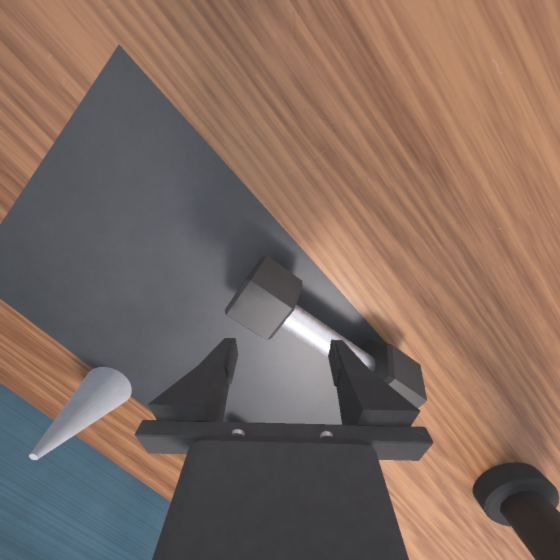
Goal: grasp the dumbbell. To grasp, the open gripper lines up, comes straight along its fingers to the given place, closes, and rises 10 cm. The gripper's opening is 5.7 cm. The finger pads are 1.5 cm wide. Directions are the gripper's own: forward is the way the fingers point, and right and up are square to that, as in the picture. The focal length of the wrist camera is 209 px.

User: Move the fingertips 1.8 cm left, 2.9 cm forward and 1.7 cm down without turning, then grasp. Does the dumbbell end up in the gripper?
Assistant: No

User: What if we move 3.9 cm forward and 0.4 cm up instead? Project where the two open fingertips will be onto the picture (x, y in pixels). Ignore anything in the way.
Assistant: (246, 303) and (320, 304)

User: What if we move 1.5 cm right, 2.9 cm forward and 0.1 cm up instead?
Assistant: (264, 314) and (342, 315)

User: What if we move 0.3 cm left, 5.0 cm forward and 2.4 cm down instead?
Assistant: (247, 320) and (312, 321)

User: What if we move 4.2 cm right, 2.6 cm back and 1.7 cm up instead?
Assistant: (312, 366) and (435, 369)
